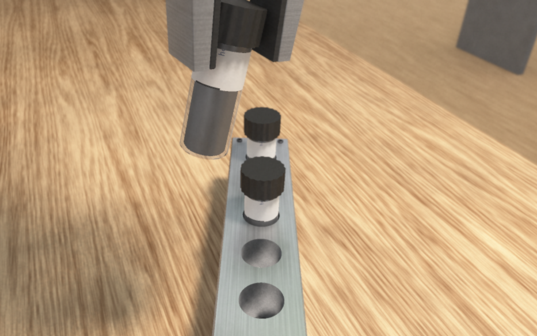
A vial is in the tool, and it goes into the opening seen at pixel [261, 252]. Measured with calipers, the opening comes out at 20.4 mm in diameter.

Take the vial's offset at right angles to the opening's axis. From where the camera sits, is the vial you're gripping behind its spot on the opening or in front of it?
In front
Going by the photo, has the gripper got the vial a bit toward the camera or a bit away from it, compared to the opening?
A bit toward the camera, 16.0 mm.
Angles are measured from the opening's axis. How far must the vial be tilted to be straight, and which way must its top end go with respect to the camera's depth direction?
7 degrees, top end toward the camera
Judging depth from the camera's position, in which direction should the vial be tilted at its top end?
Toward the camera's position
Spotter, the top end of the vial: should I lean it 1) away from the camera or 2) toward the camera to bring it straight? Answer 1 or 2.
2
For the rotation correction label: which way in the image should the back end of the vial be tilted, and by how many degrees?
Left, 12°
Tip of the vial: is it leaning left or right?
Left.
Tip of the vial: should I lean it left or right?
Right.
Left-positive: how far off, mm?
24.9 mm
